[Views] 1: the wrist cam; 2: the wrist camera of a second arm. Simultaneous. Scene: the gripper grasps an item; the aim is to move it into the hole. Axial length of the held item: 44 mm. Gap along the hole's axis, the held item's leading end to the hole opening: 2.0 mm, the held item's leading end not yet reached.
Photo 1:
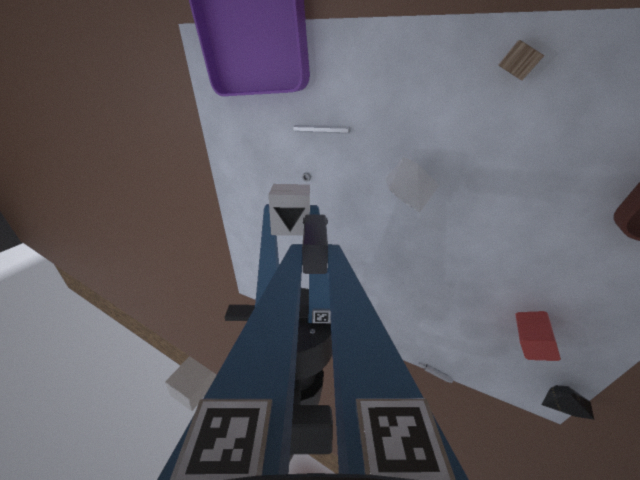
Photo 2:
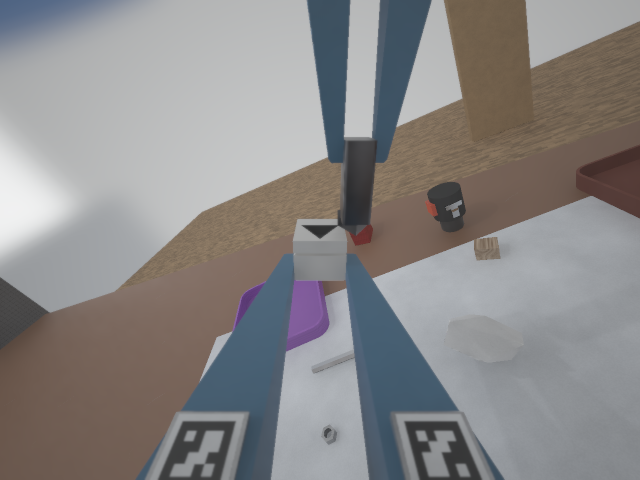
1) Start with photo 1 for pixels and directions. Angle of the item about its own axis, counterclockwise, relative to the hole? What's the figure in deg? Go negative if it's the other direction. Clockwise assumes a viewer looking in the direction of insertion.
1
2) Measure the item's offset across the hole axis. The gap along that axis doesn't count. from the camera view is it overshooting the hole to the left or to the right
to the right
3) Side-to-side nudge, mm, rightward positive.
-18 mm
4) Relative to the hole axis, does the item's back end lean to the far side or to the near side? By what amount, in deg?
0 degrees
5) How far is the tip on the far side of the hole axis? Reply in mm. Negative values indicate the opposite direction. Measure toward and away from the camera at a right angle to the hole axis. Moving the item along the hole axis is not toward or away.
2
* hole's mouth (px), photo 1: [289, 216]
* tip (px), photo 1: [315, 223]
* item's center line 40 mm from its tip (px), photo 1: [315, 255]
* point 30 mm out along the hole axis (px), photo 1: [285, 237]
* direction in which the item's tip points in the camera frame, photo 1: [-0.01, -0.50, 0.87]
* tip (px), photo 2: [353, 228]
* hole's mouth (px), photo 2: [320, 229]
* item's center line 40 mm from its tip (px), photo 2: [358, 148]
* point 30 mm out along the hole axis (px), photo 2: [320, 172]
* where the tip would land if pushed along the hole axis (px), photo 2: [353, 232]
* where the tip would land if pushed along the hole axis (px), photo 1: [315, 222]
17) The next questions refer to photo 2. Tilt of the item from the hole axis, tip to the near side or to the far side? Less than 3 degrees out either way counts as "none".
none
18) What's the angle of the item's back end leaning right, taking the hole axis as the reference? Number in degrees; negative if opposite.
0
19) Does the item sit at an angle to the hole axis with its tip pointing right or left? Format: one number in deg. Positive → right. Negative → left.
0
